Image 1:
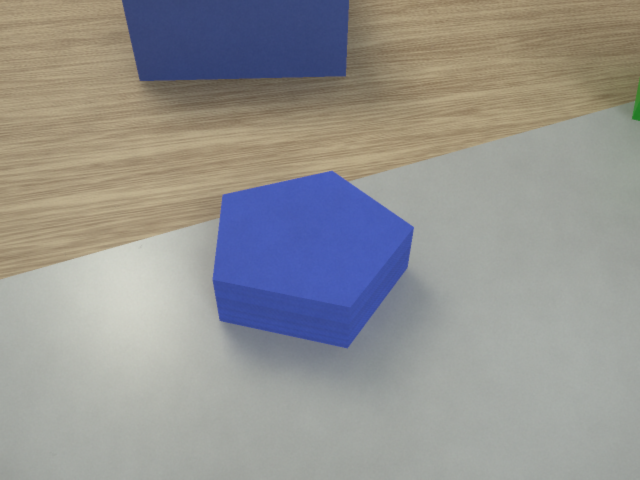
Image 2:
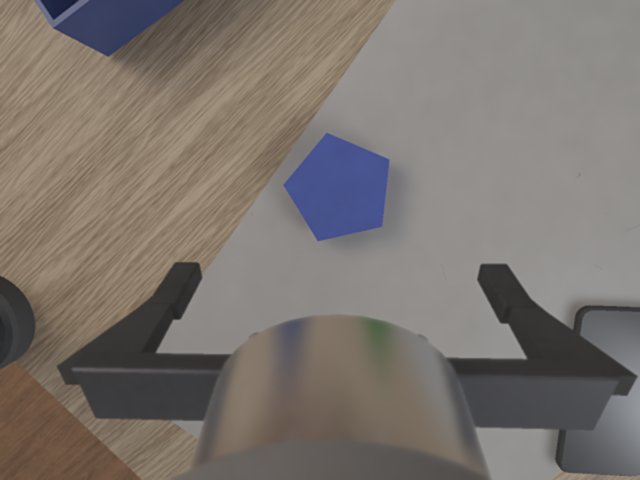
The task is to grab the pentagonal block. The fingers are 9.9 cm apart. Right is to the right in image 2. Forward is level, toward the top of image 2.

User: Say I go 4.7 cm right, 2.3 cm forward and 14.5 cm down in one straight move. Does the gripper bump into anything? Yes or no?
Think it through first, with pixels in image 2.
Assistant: Path of the gripper's tip: (337, 271) to (404, 190)
Height above the table: 18.4 cm to 4.0 cm
Nothing is in the way.
Answer: No
